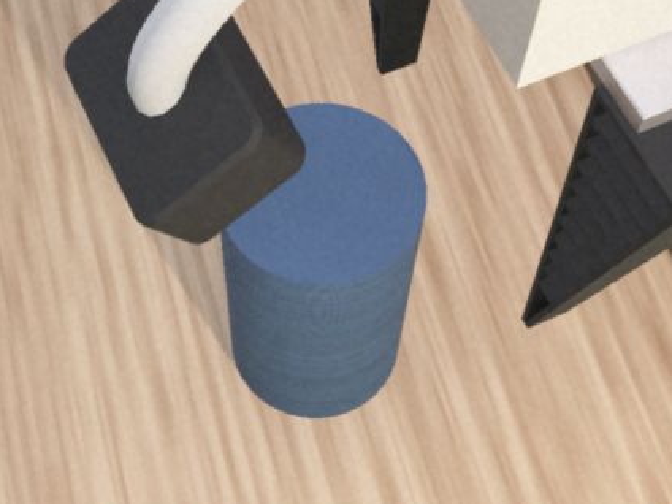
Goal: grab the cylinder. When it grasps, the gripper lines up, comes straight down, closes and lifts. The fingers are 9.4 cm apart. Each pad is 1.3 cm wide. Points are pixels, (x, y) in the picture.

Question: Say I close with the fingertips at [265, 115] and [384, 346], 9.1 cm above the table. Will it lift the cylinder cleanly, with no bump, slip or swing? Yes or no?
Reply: Yes
